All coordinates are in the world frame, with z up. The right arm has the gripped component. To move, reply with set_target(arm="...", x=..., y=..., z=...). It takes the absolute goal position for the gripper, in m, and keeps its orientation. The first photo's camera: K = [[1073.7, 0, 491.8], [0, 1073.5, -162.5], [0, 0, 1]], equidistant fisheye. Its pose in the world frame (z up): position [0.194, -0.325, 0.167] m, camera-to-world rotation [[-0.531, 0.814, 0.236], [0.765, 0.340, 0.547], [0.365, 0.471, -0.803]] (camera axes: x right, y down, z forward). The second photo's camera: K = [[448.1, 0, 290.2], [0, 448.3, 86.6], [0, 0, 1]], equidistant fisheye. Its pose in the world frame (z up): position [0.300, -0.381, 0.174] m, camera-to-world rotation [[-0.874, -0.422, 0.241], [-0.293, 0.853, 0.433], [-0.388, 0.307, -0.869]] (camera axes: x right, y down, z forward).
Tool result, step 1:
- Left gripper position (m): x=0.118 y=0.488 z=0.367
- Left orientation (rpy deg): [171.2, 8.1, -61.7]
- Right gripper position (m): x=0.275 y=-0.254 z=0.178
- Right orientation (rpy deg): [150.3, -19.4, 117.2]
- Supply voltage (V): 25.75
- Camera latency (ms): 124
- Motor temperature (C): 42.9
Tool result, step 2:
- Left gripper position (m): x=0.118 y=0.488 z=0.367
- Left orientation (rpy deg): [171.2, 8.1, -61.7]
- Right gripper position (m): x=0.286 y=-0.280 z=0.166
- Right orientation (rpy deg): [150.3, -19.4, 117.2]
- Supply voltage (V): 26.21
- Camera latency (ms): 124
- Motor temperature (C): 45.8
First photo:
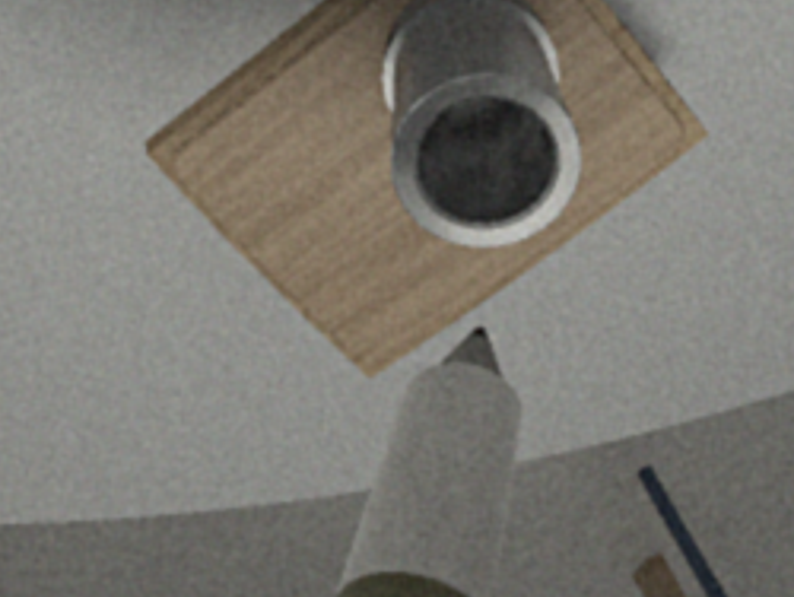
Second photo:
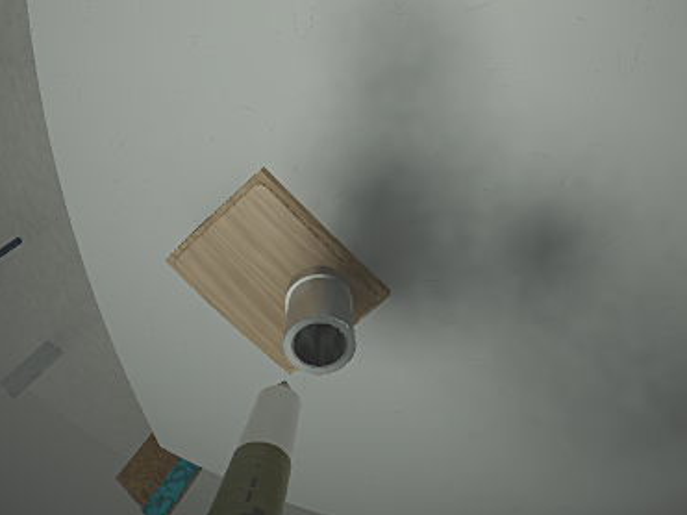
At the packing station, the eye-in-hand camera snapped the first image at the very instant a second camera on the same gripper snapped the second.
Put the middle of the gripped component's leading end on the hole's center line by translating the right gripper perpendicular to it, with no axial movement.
set_target(arm="right", x=0.273, y=-0.283, z=0.162)
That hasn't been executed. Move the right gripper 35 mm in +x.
set_target(arm="right", x=0.321, y=-0.280, z=0.166)
